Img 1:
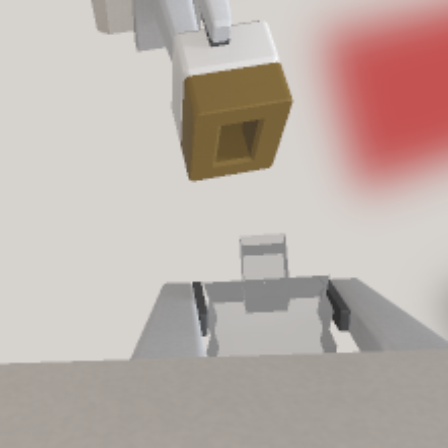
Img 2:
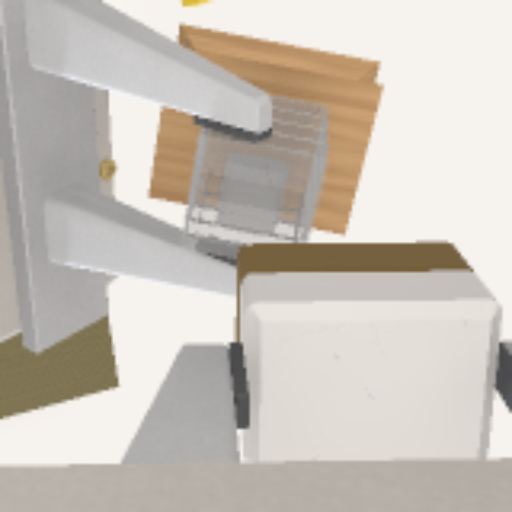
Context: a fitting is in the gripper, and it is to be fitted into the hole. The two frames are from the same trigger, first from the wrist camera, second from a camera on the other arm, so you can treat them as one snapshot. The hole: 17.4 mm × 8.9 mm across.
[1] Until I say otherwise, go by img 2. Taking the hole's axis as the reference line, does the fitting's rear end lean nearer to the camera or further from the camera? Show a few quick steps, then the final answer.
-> Tip at (248, 228)
30 mm back along its center line: (258, 159)
If it were straight, that would be at (239, 182)
The difference has a component of 17.9 px nearer to the camera
At about 4.88 px/mm, that's 17.9 / 4.88 = 3.7 mm
Its rear end leans asin(3.7 / 30) = 7° that way, so its tip points further from the camera
Answer: nearer
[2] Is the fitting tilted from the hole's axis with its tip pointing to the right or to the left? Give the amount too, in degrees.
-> left, 10°
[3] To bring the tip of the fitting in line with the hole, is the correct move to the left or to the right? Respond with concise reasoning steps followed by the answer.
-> Tip at (248, 228), hole at (343, 316)
Gap along the axis ≈ 30.8 mm
Pushed straight in, it lands at (261, 293)
Its miss has a component of 72.7 px to the left
Scale that way ≈ 6.99 px/mm
Offset = 72.7 / 6.99 = 10.4 mm
Answer: right
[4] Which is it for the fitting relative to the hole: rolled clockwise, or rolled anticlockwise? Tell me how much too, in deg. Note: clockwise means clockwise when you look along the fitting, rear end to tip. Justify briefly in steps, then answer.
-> Across its tip, its midline runs from (201, 219) to (295, 237)
Matched to the hole, that would run from (201, 226) to (296, 230)
So it's rolled about 10° anticlockwise
Answer: anticlockwise, 10°
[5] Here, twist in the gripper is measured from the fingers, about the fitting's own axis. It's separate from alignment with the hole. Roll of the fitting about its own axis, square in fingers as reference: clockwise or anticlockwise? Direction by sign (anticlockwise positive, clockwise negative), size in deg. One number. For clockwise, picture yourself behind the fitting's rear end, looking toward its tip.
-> 10
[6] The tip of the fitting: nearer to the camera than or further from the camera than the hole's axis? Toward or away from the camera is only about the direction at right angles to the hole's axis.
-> nearer
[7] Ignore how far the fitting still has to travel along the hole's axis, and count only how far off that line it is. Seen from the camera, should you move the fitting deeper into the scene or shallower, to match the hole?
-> Deeper
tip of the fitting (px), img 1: (262, 245)
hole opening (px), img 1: (237, 144)
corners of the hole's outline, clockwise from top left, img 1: (222, 127), (260, 121), (250, 159), (216, 165)
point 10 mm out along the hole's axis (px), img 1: (247, 181)
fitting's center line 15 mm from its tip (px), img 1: (267, 319)
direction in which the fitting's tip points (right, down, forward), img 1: [-0.03, -0.96, 0.27]
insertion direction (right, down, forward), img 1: [-0.20, -0.90, 0.38]
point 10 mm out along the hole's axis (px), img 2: (333, 291)
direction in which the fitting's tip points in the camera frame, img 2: [-0.10, 0.48, -0.87]
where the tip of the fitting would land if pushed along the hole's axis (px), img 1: (227, 119)
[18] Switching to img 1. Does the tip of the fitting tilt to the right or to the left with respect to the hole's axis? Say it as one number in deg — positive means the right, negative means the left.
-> 11
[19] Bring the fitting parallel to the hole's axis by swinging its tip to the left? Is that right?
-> yes
